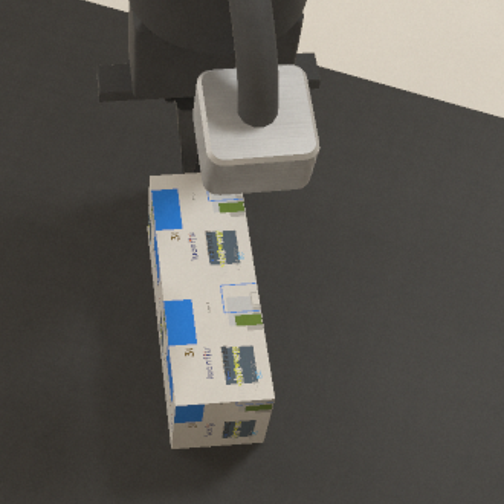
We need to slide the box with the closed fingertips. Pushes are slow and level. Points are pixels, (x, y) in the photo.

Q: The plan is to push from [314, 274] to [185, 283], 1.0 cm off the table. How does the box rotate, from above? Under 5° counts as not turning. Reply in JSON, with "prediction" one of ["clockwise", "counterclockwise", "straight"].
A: {"prediction": "counterclockwise"}
